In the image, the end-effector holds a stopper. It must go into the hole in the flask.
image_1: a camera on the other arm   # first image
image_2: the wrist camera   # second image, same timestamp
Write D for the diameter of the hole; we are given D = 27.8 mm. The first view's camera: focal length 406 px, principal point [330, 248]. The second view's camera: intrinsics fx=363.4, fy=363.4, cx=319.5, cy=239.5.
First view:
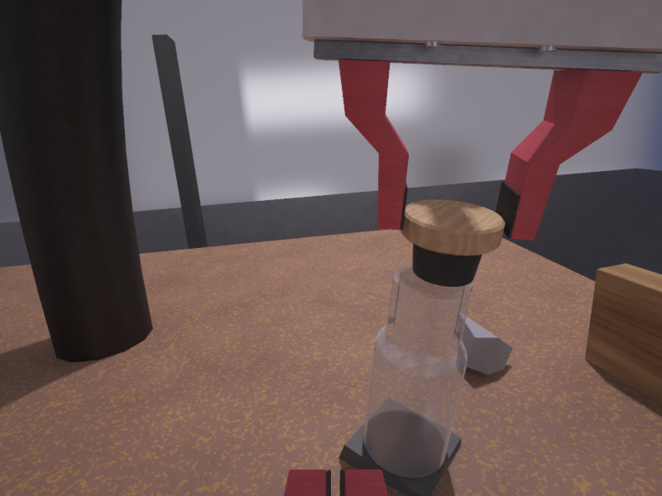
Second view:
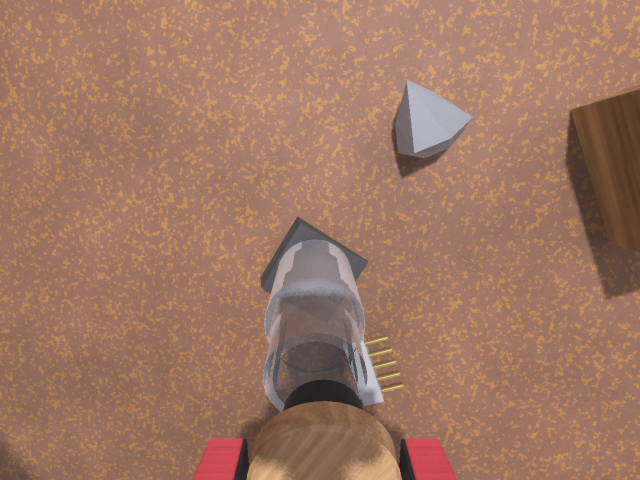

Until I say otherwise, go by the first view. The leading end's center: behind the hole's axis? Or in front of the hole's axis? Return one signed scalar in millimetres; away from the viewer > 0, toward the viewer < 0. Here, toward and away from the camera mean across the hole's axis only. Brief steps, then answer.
The first view: leading end at [442, 272], hole at [432, 279]
The second view: leading end at [323, 413], hole at [315, 379]
Let g be the gap along the axis, d the offset away from the first view's camera, and s the offset to the right in the first view
s ≈ 3.7 mm
In the first view it looks 3.9 mm out along the axis: 0.91 g + 0.42 d = 3.9
In the second view it looks 9.8 mm out along the axis: 0.59 g - 0.79 d + 0.17 s = 9.8
Solving: g = 7.2 mm, d = -6.3 mm
=> -6.3
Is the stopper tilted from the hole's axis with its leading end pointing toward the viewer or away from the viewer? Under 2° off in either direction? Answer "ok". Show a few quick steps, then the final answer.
If it were straight, the stopper would be seen about 66° from end-on
It's seen about 65° from end-on
Its rear end leans 66 - 65 = 1° toward the viewer, so its leading end points away from the viewer
=> ok
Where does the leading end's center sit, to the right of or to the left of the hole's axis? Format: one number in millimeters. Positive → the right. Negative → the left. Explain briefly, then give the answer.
Leading end at [442, 272], hole at [432, 279]
Gap along the axis ≈ 7.2 mm
Pushed straight in, it lands at [439, 287]
Its miss has a component of 9.0 px to the right
Scale that way ≈ 2.42 px/mm
Offset = 9.0 / 2.42 = 3.7 mm
=> 3.7
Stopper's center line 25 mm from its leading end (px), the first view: [452, 214]
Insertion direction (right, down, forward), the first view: [-0.06, 0.92, 0.38]
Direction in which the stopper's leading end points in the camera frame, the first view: [-0.04, 0.91, 0.40]
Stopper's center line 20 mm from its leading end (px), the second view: [323, 470]
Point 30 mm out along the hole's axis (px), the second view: [316, 457]
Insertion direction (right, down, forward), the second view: [-0.02, -0.27, 0.96]
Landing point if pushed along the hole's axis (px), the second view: [322, 397]
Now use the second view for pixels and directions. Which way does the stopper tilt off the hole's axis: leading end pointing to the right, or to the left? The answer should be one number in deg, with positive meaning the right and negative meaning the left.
1
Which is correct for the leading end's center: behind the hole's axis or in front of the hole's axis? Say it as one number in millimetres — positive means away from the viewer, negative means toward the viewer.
6.9
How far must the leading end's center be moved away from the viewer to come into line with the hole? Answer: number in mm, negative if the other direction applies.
-6.9
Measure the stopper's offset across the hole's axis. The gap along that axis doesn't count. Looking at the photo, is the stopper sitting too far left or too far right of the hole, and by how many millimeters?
Too far right, 2.3 mm
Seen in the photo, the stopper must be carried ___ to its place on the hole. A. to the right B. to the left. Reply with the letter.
B
